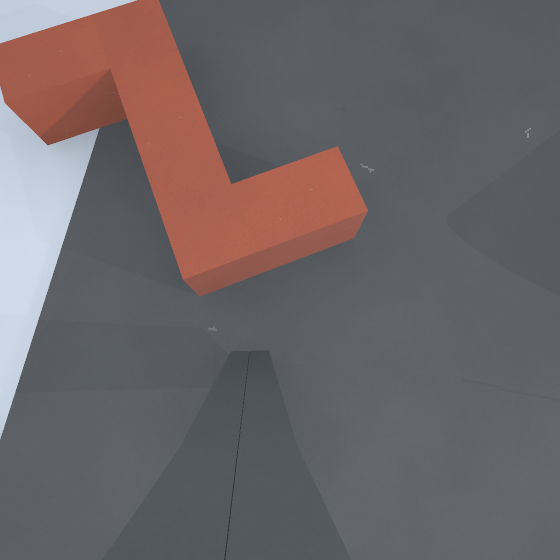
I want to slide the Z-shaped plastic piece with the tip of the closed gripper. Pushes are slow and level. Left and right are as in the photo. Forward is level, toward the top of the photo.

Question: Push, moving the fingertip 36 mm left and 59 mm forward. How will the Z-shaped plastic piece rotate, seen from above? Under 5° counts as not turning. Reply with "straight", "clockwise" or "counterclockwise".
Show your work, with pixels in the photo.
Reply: The push goes from (251, 369) to (153, 201).
In the photo, it goes mostly up.
The center of mass is at (178, 145). Projected to the push's height, it's at (182, 155).
The push's line passes left of the center of mass.
Pushing up, left of the center of mass, turns it clockwise.
Answer: clockwise
